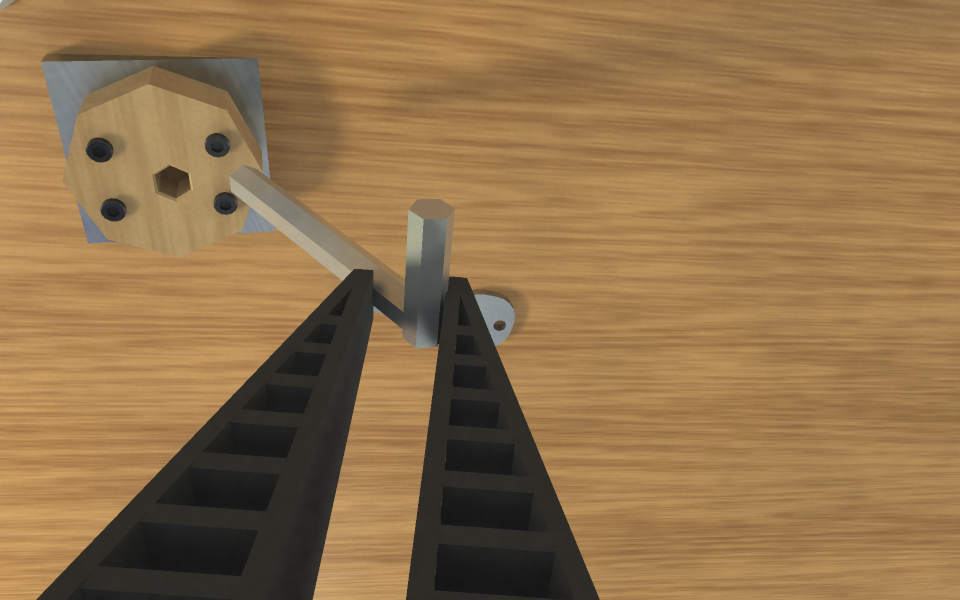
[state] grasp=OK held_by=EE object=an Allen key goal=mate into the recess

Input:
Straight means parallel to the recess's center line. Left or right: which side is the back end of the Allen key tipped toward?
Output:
Right

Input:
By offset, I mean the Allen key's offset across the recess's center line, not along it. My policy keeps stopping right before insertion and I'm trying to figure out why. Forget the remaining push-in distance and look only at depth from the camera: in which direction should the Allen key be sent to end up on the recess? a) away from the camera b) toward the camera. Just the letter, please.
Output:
a

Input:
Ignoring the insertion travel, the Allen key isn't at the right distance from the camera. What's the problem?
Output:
It's too close to the camera.

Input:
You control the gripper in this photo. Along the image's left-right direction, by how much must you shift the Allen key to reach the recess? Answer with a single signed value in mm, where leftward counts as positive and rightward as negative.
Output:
+15.5 mm
